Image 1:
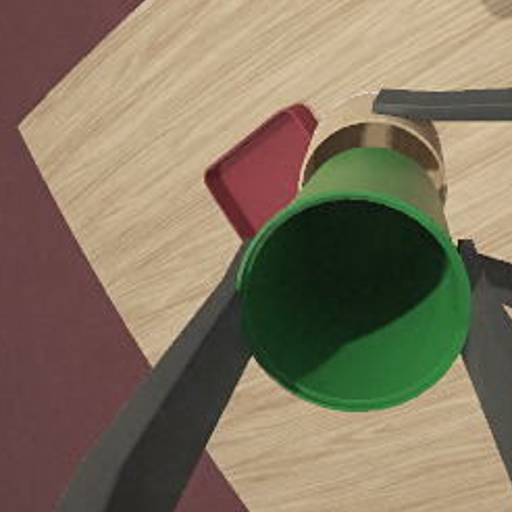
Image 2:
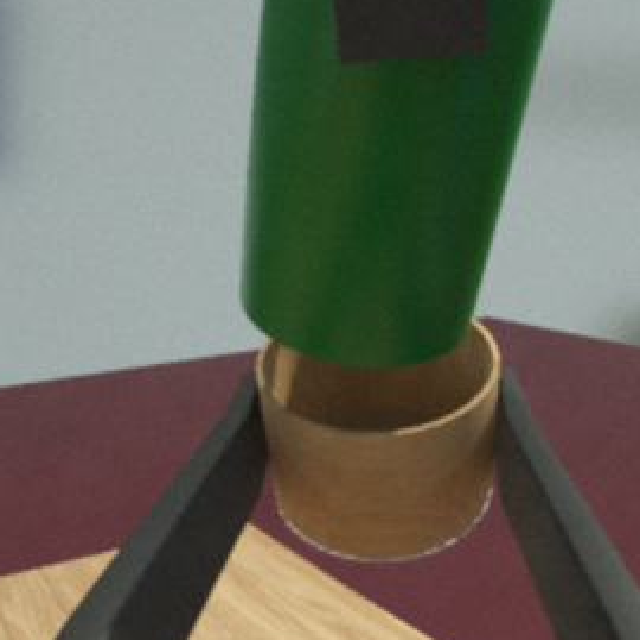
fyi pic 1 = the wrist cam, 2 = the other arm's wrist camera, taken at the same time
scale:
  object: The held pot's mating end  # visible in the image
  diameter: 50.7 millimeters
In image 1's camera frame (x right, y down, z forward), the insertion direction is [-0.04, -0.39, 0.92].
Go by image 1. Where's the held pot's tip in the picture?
[371, 217]
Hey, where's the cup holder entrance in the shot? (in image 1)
[372, 190]
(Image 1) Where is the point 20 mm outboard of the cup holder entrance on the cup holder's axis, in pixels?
[370, 211]
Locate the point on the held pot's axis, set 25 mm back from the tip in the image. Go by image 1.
[367, 235]
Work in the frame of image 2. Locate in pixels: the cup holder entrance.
[377, 356]
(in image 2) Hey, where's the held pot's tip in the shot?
[356, 300]
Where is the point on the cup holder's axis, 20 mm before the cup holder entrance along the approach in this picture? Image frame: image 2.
[374, 280]
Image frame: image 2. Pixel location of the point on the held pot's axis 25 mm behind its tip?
[372, 194]
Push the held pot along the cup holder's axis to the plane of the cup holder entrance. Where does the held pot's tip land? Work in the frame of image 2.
[359, 358]
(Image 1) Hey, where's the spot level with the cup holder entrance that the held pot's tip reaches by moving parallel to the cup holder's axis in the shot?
[372, 200]
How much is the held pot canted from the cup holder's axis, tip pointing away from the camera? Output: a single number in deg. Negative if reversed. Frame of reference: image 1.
10
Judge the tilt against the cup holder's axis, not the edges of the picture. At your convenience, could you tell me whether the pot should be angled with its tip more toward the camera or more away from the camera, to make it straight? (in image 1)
Toward
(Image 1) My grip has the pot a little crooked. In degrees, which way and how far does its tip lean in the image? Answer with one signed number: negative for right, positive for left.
-2°
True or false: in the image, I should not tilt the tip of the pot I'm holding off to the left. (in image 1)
False
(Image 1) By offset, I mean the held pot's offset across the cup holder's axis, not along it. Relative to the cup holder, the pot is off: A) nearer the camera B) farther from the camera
B
